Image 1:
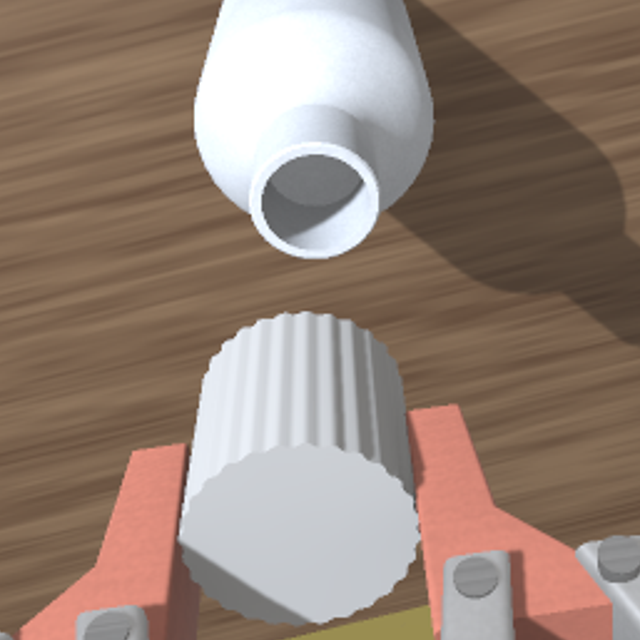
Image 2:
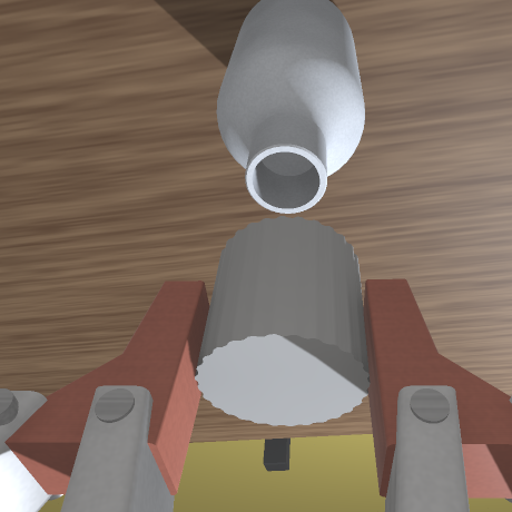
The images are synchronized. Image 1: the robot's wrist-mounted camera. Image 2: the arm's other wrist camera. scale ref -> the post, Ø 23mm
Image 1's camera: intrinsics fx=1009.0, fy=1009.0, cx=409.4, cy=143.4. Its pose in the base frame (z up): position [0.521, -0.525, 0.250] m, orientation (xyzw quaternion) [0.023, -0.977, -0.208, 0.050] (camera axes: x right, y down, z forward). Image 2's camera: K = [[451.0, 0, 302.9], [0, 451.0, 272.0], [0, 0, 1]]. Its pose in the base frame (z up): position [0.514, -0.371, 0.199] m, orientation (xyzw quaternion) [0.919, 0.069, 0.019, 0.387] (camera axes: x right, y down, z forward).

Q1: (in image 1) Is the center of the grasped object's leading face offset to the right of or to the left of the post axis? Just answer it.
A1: left

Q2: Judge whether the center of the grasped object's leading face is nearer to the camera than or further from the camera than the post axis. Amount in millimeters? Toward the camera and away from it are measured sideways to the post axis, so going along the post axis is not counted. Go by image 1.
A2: further, 8.1 mm

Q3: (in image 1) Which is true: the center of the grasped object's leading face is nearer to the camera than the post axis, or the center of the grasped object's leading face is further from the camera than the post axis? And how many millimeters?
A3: further, 8.1 mm

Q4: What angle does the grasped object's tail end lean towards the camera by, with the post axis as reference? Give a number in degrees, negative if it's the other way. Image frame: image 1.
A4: 0.0
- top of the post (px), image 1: (315, 203)
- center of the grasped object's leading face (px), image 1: (303, 396)
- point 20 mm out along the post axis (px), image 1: (316, 262)
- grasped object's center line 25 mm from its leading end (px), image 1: (301, 532)
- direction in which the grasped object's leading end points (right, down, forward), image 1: [-0.09, -0.41, 0.91]
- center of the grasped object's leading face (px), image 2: (289, 270)
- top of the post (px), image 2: (286, 181)
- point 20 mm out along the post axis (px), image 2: (282, 228)
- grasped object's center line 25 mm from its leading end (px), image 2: (283, 380)
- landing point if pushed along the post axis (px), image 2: (295, 157)
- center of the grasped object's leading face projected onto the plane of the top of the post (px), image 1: (305, 244)
